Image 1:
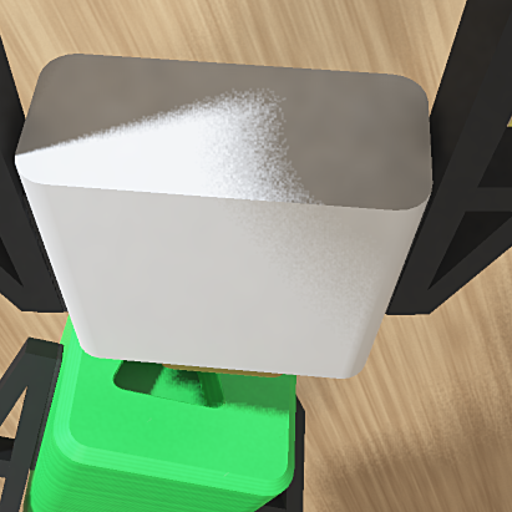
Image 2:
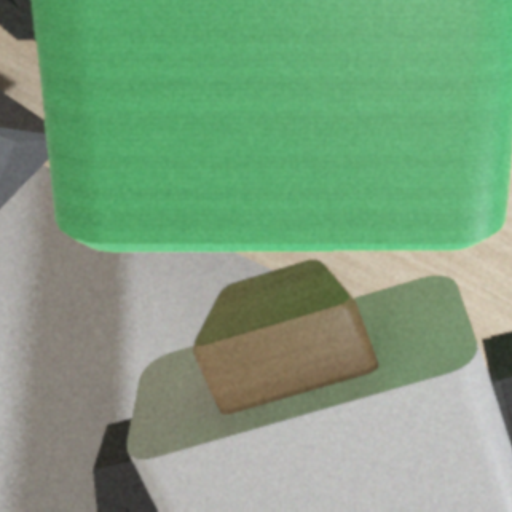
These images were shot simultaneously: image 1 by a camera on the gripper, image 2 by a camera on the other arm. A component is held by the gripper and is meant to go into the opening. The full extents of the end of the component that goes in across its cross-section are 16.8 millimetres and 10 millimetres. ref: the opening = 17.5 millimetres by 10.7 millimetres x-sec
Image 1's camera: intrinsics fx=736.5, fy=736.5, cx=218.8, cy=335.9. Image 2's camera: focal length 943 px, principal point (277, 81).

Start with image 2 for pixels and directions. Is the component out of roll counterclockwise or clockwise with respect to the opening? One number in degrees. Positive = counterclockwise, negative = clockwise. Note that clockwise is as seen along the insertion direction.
-1
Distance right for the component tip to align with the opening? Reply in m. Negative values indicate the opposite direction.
0.004
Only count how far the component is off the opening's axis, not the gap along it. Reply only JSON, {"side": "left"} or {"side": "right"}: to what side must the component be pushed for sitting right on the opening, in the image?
{"side": "right"}
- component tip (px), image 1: (224, 342)
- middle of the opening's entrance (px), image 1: (173, 366)
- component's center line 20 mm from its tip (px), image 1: (225, 260)
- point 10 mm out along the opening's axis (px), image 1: (191, 337)
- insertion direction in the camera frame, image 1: [-0.32, 0.45, 0.83]
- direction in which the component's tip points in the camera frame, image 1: [0.00, 0.48, 0.88]
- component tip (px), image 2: (270, 297)
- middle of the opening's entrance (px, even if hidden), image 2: (309, 164)
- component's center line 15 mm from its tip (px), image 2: (316, 410)
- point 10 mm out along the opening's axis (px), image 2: (308, 252)
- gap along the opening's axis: 0.014 m
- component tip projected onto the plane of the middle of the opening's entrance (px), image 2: (269, 173)
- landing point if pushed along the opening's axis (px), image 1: (195, 382)
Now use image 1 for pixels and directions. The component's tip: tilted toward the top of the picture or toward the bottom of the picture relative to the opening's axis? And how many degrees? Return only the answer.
0 degrees
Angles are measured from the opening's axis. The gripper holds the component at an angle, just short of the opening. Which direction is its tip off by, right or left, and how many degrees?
Right, 19 degrees
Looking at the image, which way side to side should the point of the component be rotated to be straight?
Left
